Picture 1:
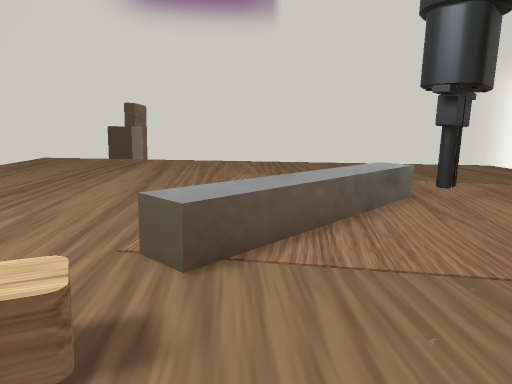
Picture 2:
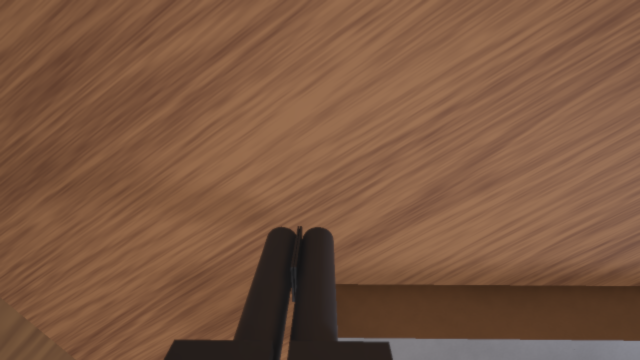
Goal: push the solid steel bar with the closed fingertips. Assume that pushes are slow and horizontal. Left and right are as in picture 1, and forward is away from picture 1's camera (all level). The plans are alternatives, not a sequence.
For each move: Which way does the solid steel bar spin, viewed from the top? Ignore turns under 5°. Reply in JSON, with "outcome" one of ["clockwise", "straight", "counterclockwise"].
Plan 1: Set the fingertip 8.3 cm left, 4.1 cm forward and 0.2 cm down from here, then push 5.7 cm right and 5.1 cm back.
{"outcome": "clockwise"}
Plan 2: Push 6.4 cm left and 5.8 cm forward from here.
{"outcome": "counterclockwise"}
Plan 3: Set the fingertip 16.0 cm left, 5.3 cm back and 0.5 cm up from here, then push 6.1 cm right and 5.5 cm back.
{"outcome": "counterclockwise"}
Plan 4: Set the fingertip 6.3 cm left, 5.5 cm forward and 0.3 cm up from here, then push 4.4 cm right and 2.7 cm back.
{"outcome": "clockwise"}
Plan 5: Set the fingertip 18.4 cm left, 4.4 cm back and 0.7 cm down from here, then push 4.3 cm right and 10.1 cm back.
{"outcome": "counterclockwise"}
